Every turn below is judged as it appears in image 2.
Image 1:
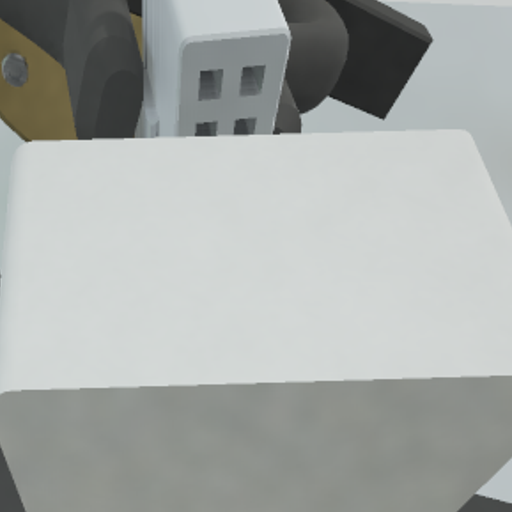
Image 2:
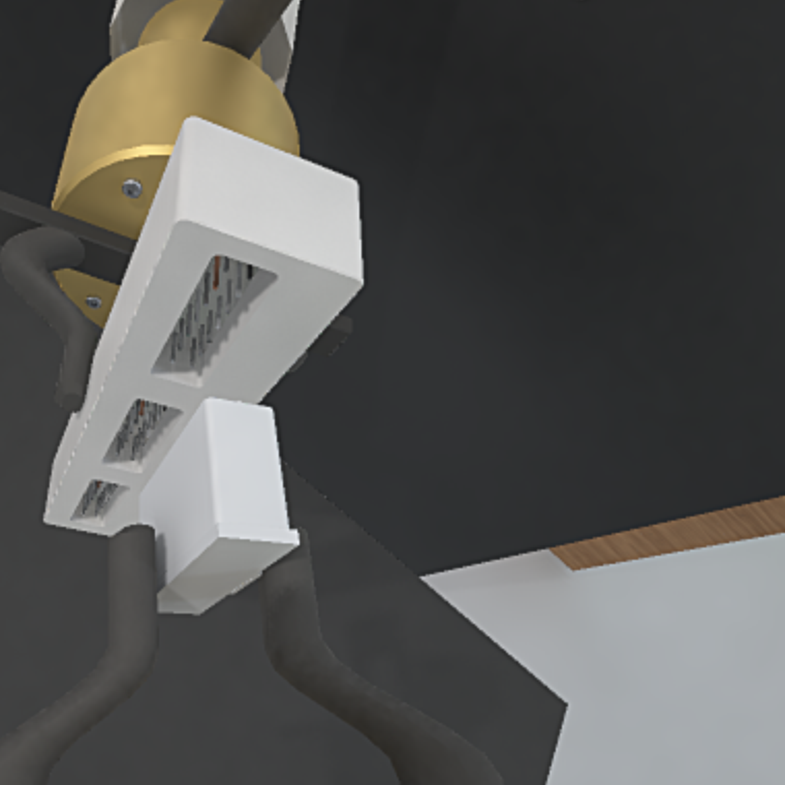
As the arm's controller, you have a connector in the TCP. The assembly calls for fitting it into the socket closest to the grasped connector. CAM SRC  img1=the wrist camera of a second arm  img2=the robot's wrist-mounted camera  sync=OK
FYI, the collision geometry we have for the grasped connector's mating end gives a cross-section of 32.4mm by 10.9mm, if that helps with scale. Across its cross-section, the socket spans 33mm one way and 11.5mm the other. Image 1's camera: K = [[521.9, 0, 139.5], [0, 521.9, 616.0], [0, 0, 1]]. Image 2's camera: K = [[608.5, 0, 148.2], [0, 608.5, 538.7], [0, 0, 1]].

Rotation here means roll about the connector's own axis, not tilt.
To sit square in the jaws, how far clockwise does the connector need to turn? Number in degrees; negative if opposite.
-20

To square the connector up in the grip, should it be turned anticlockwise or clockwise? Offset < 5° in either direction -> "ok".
Anticlockwise

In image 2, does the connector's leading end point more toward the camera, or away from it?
Away
